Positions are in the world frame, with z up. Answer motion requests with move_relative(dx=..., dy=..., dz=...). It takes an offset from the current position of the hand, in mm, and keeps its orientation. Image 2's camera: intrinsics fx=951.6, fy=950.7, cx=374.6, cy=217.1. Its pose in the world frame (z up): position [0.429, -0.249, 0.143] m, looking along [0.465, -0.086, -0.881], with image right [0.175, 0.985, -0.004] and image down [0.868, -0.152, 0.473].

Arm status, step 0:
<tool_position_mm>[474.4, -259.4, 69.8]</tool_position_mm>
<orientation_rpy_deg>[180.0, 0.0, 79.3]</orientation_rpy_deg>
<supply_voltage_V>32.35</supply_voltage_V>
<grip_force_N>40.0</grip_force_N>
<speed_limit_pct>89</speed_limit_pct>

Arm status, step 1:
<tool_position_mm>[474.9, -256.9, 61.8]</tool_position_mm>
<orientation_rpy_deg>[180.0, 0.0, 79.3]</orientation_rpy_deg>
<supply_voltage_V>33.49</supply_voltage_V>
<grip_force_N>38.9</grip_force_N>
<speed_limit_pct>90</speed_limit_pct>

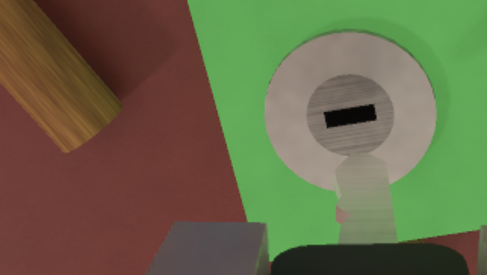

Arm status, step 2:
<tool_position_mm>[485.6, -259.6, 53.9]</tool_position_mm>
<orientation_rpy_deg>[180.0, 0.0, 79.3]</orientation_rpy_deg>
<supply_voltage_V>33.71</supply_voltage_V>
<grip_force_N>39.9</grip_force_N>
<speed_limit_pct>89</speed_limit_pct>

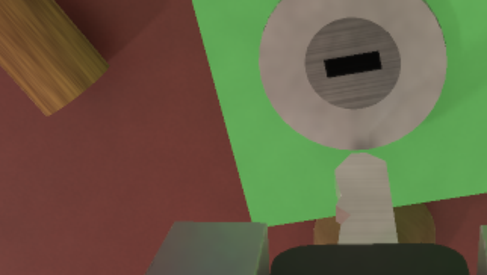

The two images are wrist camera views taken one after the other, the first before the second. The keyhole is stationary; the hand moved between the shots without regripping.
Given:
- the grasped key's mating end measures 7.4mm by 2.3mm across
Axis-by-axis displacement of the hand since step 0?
[11.2, -0.2, -15.9]
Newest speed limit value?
89%
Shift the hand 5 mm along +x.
move_relative(dx=5.0, dy=0.0, dz=0.0)
